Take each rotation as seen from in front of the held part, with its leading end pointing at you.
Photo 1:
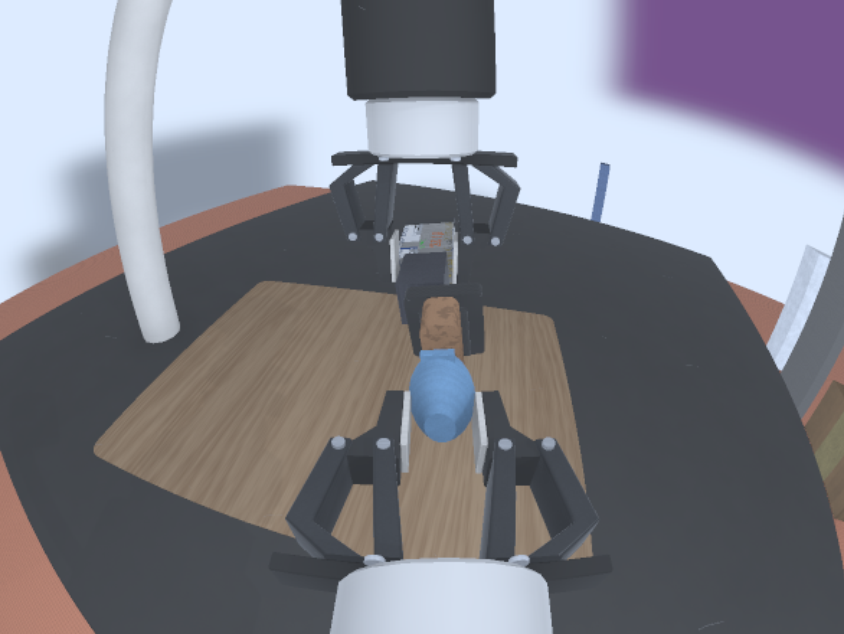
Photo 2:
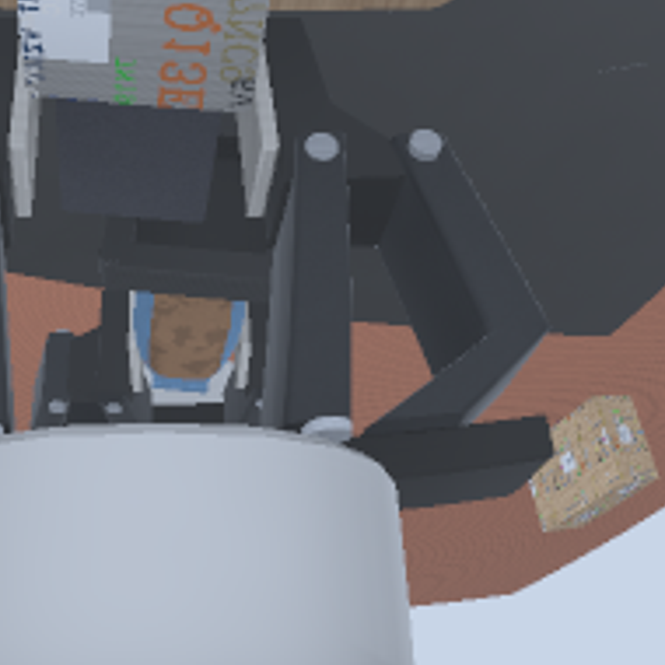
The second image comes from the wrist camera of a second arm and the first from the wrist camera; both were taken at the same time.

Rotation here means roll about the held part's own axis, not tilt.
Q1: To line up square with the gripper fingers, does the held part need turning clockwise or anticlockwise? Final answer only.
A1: anticlockwise

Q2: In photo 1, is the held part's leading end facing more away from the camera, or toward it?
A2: away
